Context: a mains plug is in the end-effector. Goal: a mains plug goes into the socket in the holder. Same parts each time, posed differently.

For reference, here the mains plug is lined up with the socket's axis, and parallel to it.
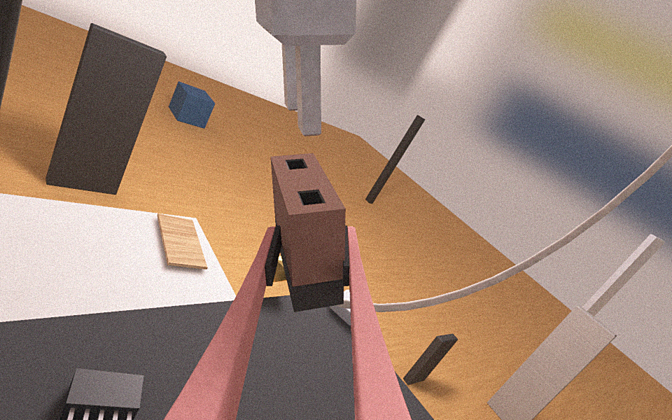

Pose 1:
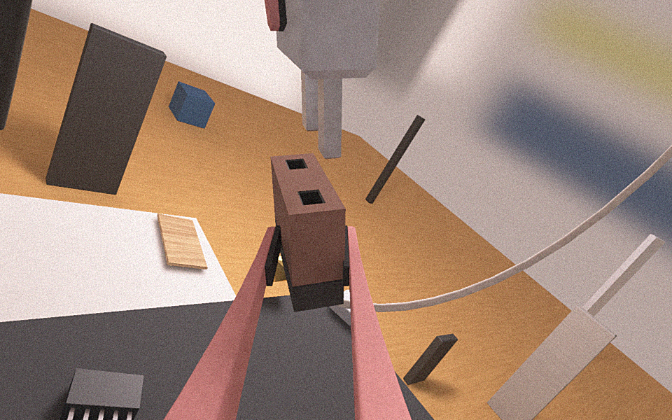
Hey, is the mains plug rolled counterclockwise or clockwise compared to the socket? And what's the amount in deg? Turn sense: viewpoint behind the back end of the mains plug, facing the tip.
0 degrees
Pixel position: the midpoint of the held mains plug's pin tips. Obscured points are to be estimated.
(319, 140)

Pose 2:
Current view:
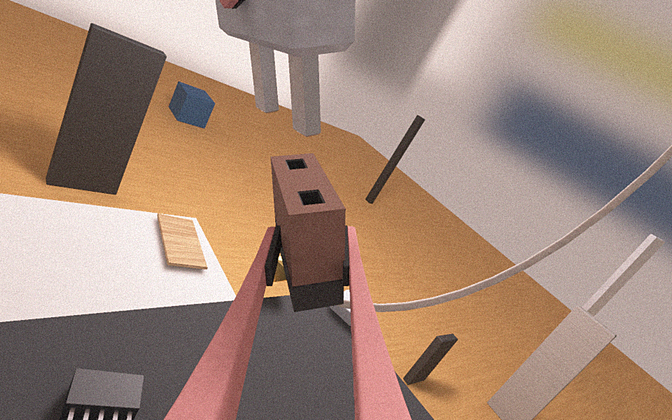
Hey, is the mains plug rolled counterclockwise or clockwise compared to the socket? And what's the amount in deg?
Counterclockwise, 19 degrees
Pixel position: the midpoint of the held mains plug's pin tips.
(285, 120)

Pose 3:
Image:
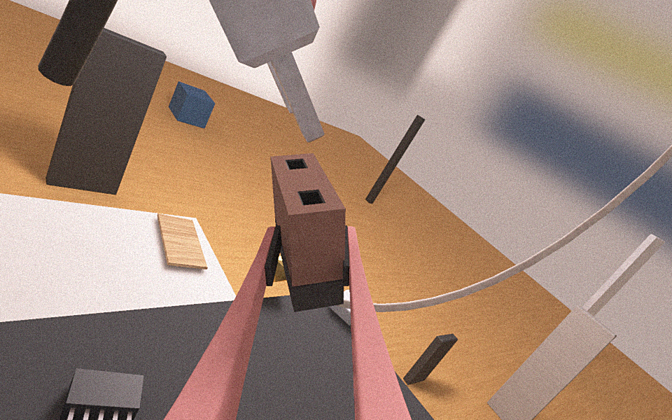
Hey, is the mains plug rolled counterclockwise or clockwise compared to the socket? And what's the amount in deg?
Counterclockwise, 1 degree
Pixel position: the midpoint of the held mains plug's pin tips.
(303, 120)

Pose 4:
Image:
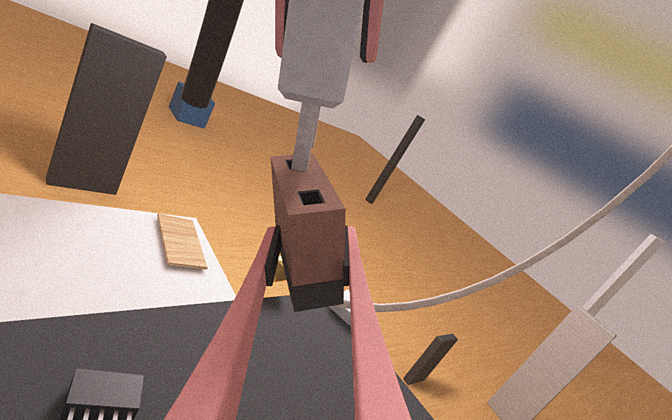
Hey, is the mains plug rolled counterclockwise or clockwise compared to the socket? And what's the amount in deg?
Clockwise, 16 degrees
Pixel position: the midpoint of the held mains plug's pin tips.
(303, 154)

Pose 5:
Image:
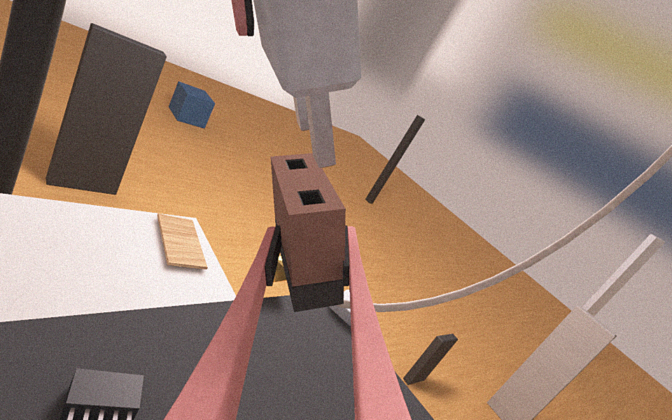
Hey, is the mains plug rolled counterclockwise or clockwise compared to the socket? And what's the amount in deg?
0 degrees
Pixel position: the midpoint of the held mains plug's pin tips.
(314, 142)
